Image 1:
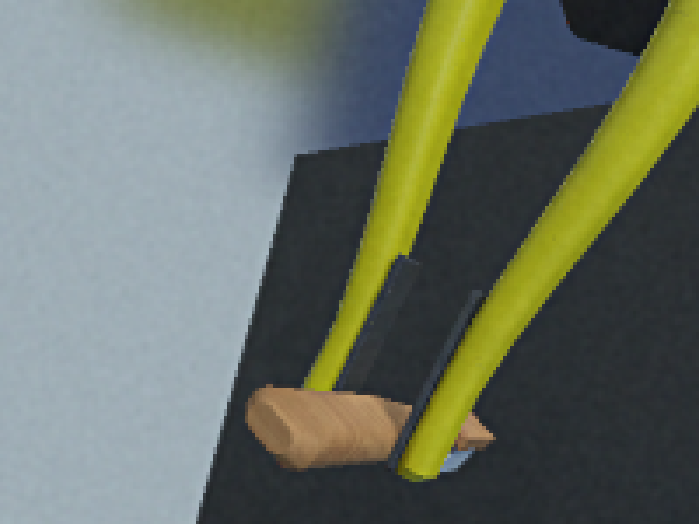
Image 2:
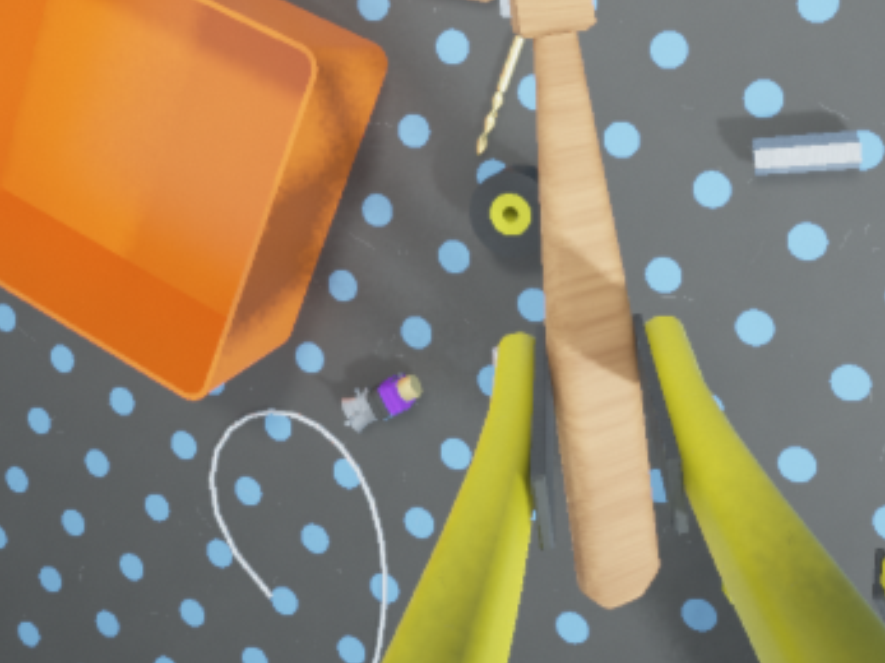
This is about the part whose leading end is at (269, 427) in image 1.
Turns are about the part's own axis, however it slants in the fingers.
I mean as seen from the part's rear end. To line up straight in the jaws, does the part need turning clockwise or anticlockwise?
Clockwise
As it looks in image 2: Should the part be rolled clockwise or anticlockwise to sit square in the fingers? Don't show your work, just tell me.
Clockwise
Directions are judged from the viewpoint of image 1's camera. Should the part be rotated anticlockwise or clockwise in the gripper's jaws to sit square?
Anticlockwise
